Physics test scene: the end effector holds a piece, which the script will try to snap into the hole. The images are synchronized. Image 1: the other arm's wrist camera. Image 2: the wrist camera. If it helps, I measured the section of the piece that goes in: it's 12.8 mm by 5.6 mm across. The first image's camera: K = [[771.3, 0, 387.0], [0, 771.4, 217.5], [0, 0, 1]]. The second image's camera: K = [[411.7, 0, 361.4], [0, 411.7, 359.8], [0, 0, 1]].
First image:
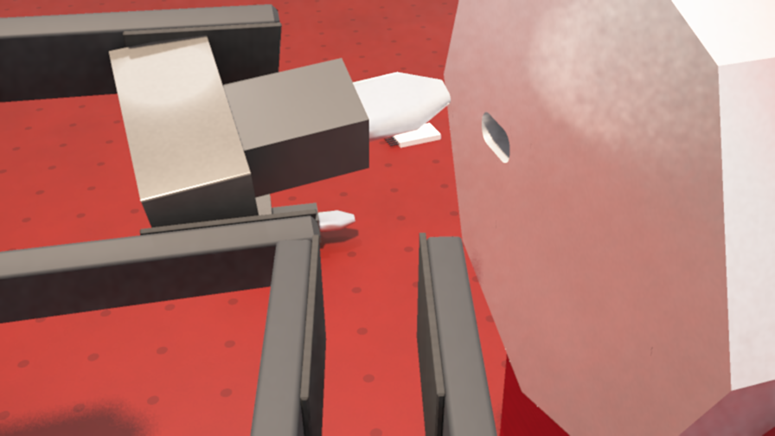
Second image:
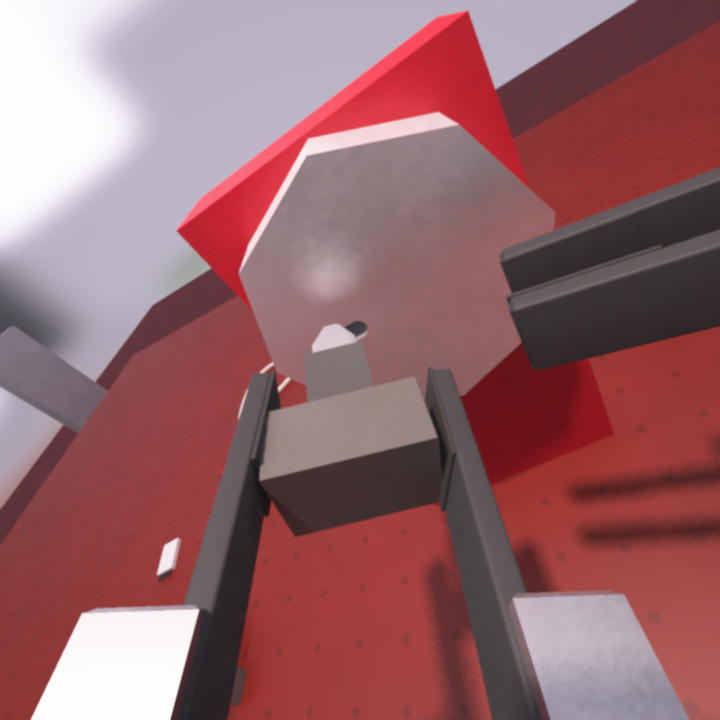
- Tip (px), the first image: (445, 91)
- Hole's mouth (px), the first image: (495, 137)
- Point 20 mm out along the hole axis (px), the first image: (399, 152)
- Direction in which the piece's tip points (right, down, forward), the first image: [0.94, -0.26, 0.21]
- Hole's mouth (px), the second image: (348, 334)
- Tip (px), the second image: (331, 328)
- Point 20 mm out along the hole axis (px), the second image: (352, 372)
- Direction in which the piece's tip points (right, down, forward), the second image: [-0.16, -0.64, 0.75]
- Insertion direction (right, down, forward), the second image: [-0.08, -0.61, 0.79]
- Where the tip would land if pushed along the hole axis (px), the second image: (330, 309)
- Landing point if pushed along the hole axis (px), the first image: (500, 83)
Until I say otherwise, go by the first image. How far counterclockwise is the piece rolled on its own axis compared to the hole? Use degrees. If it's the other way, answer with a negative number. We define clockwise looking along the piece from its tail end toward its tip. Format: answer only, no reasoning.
-21
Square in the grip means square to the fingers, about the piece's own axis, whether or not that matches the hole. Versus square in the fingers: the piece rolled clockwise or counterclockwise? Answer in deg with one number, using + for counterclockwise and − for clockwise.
+10
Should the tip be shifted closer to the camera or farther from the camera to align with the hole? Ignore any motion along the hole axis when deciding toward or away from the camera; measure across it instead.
Farther
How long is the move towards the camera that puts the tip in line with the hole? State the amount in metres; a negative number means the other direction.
-0.0061
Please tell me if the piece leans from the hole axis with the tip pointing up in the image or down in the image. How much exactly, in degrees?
Up, 5°
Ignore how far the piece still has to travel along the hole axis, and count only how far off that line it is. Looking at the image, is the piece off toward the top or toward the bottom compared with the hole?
It's off toward the top of the image.
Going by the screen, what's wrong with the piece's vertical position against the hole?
It's high
